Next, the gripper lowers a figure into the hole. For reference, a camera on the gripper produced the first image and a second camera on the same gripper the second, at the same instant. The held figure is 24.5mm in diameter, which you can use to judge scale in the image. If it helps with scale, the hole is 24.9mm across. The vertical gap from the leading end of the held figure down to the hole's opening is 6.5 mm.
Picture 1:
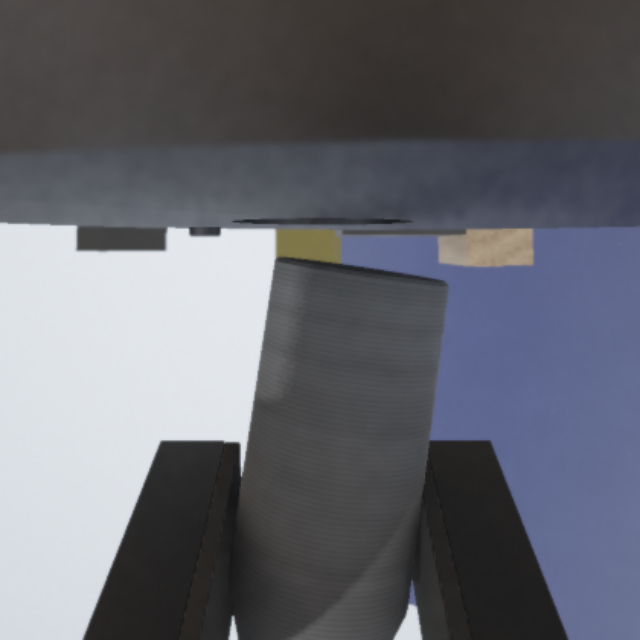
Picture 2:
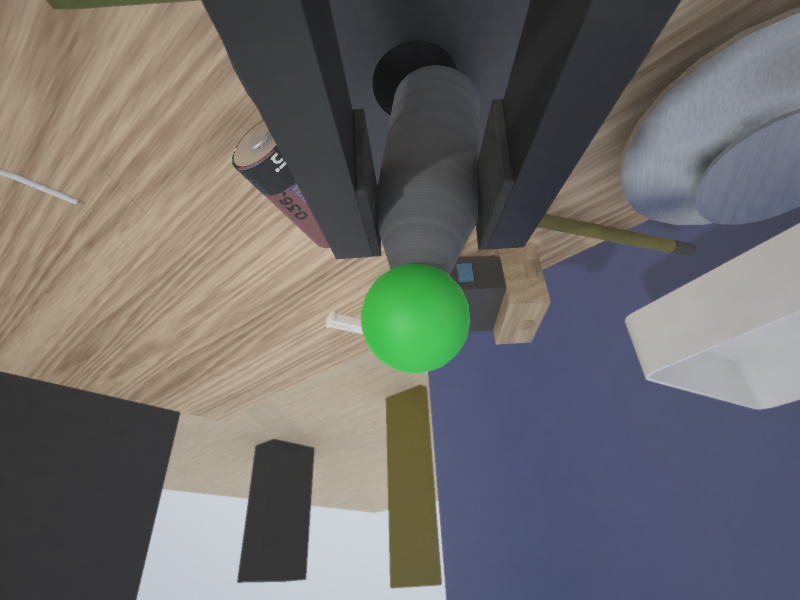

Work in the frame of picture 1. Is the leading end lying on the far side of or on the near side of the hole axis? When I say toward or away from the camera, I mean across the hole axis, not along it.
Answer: far side
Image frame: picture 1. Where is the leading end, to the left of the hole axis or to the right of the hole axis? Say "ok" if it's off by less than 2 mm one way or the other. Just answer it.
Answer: right
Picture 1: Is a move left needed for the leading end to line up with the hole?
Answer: yes
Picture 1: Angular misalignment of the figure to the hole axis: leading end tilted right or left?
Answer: right
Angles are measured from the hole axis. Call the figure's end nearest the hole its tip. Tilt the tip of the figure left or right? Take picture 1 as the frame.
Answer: Left
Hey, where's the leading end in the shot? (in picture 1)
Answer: [361, 268]
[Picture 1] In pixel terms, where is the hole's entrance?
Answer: [322, 221]
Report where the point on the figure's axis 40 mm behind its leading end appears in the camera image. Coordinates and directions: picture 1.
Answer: [320, 565]
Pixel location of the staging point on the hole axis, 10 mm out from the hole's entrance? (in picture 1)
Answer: [322, 295]
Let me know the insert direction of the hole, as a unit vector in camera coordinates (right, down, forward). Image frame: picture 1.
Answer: [0.00, -0.99, 0.10]
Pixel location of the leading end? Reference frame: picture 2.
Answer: [436, 105]
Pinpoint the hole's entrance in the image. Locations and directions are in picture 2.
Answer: [415, 84]
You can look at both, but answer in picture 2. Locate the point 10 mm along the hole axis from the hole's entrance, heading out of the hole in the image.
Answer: [417, 105]
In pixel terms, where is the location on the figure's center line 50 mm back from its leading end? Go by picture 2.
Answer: [422, 240]
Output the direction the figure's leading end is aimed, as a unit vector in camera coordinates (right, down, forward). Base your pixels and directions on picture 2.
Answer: [0.10, -0.84, 0.54]
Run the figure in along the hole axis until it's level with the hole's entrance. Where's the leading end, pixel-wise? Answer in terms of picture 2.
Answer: [434, 92]
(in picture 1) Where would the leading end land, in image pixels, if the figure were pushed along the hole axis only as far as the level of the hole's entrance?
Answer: [361, 222]
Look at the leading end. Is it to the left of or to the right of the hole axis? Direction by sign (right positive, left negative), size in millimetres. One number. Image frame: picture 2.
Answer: 5.1
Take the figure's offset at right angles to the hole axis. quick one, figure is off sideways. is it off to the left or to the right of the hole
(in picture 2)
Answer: to the right
